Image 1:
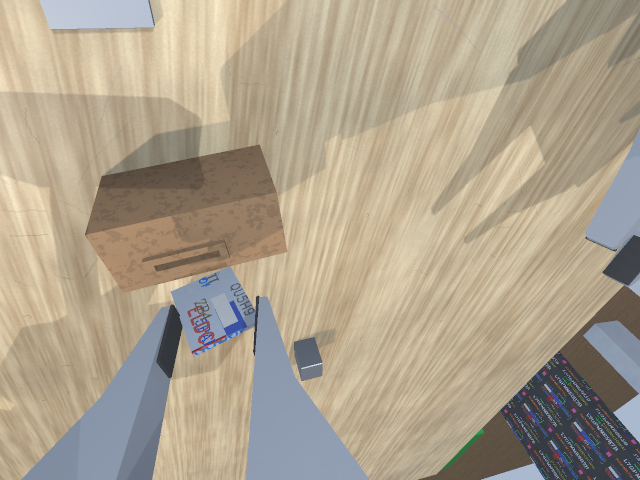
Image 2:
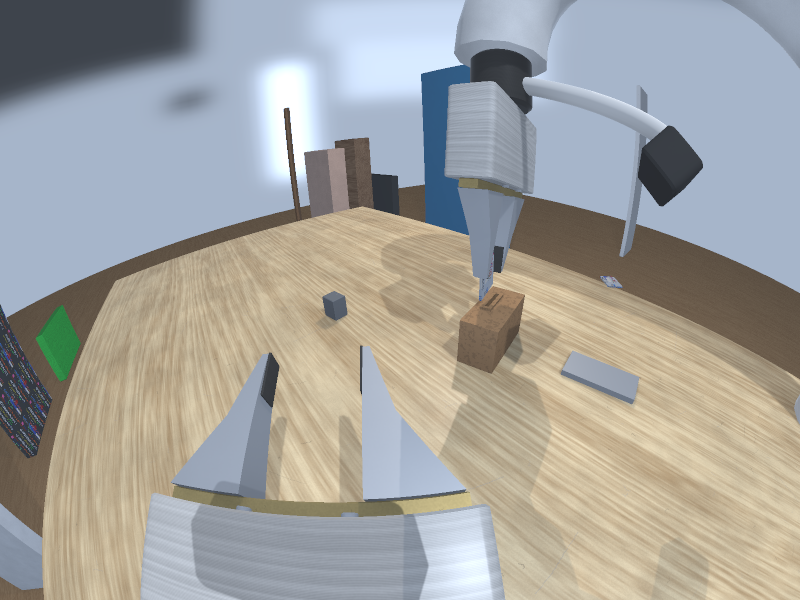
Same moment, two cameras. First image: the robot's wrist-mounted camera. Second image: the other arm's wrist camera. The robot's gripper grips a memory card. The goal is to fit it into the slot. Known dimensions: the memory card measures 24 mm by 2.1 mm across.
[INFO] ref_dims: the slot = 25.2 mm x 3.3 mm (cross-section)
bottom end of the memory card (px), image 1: [201, 280]
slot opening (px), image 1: [187, 261]
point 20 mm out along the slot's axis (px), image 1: [189, 298]
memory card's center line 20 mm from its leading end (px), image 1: [217, 314]
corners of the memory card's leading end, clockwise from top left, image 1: [170, 291], [230, 265], [231, 269], [172, 294]
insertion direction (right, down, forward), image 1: [-0.28, -0.63, 0.72]
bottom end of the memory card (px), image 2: [486, 292]
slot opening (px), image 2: [492, 299]
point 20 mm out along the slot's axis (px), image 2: [494, 278]
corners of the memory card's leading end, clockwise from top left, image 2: [490, 283], [492, 284], [481, 301], [479, 300]
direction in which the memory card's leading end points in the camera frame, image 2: [0.15, 0.74, 0.66]
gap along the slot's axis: 7.5 mm
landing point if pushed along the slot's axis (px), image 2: [485, 300]
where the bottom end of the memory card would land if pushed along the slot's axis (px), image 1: [200, 266]
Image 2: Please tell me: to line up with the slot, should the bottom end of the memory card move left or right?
right
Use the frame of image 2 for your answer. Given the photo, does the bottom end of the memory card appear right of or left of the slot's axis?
left
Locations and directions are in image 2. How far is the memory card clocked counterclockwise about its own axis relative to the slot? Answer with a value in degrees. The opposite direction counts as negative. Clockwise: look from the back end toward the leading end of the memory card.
0
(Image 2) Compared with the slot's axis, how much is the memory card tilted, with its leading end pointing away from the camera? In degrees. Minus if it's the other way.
14
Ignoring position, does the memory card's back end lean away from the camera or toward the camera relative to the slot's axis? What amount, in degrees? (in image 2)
toward, 14 degrees
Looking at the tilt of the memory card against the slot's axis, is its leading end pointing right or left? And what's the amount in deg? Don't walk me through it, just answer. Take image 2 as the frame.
right, 2 degrees
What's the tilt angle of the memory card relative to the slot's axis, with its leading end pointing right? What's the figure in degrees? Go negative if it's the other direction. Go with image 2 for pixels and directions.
2
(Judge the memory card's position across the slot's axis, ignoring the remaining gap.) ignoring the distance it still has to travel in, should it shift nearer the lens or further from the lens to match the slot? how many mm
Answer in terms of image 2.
further from the lens, 1.9 mm
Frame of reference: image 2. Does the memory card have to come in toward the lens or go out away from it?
out
